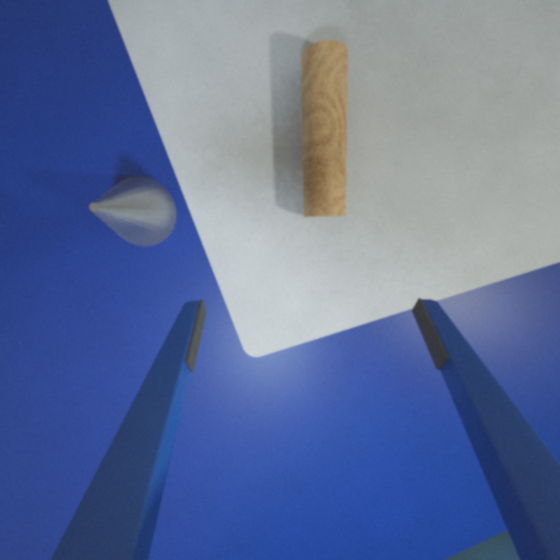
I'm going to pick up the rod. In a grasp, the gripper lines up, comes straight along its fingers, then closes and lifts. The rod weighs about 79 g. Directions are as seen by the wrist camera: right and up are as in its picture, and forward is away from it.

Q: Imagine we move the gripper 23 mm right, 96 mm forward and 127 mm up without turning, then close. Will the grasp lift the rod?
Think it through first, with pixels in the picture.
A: Open fingertips: (264, 140) and (385, 139)
Their height above the table: 23 mm
Way in: clear.
The fingers overlap it by 20 mm from their tips.
Width at the pads: 35 mm
Once gripped, the pads press on it about 5° from head-on.
Weight: about 79 g
Center of mass: (324, 140)
The pads can hold that.
Answer: Yes.

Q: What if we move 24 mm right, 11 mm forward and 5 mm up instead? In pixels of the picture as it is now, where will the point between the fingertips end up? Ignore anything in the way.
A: (354, 292)

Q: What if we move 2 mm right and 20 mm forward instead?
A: (310, 301)

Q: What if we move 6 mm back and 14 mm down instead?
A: (311, 337)

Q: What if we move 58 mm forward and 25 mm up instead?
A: (300, 260)

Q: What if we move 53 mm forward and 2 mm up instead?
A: (301, 293)

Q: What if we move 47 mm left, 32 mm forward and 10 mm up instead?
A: (223, 282)

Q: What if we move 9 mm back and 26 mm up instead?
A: (312, 248)

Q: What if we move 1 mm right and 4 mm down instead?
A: (312, 312)
